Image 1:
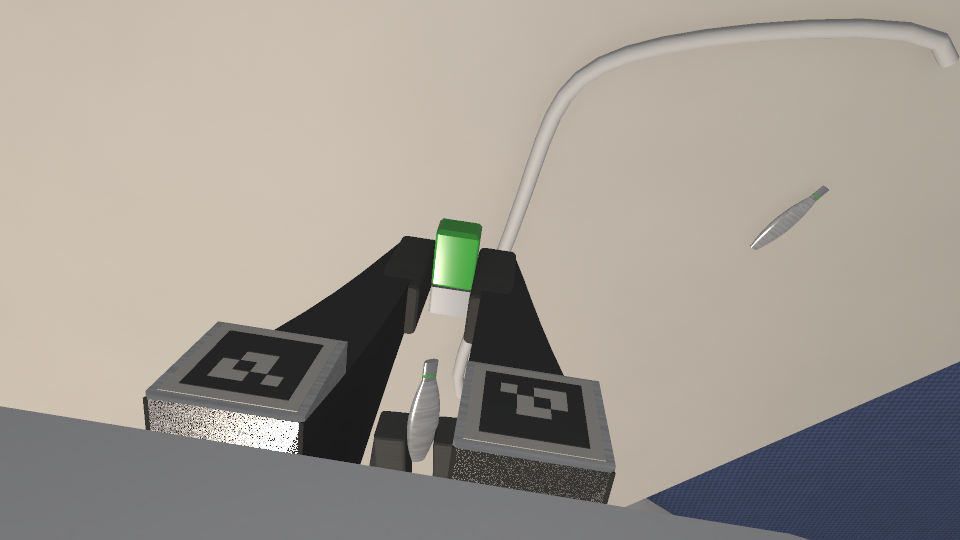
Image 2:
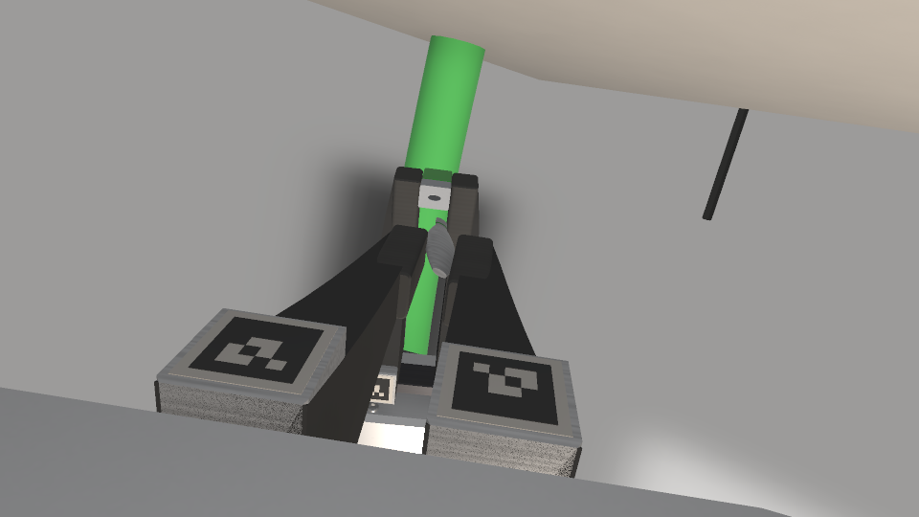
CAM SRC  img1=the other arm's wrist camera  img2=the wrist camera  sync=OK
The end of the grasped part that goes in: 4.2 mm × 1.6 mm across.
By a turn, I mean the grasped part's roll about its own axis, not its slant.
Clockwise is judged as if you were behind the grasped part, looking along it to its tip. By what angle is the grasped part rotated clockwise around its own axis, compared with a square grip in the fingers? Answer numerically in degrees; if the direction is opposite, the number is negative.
28
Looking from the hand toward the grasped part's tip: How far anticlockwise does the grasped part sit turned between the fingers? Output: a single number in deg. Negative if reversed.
-28
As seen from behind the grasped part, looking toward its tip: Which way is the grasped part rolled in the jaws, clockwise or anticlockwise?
Clockwise
